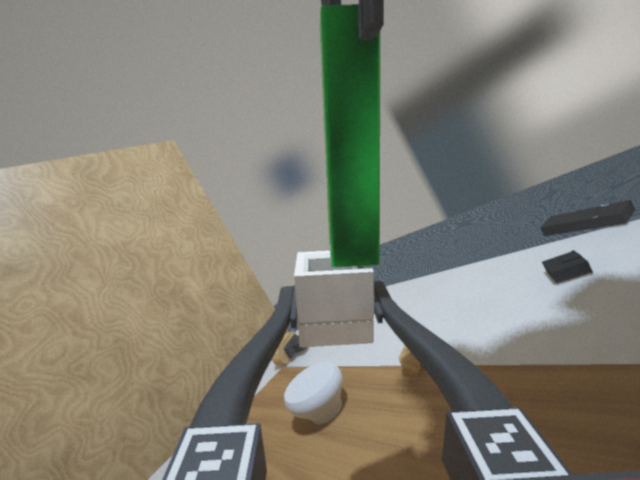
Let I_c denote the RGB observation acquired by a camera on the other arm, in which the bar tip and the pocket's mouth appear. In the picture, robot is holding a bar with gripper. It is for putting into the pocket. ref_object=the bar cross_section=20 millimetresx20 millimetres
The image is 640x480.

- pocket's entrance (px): (331, 261)
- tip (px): (353, 258)
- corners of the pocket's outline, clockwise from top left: (307, 255), (352, 252), (359, 267), (307, 270)
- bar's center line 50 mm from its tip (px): (350, 139)
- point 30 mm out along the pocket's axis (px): (328, 194)
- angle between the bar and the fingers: 3 deg
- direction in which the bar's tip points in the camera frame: [0.05, 0.96, 0.28]
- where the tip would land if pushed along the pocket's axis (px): (353, 261)
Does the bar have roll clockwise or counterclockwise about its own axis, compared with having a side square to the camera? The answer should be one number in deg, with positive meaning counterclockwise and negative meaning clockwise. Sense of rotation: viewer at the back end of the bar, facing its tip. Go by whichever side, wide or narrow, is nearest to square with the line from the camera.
6
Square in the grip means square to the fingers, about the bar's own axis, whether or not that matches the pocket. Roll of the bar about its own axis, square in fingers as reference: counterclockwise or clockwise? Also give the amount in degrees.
clockwise, 20 deg
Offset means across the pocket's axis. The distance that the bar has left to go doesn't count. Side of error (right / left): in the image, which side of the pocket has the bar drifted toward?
Right
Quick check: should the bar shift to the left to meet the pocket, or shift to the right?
It should shift to the left.
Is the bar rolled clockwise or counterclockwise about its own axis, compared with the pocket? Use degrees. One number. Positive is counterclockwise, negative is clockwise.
-1
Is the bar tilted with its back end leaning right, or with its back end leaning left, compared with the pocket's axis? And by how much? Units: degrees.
0 deg
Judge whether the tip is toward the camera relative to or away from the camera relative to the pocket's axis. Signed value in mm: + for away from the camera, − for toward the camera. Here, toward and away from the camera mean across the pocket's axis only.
-2
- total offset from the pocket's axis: 10 mm
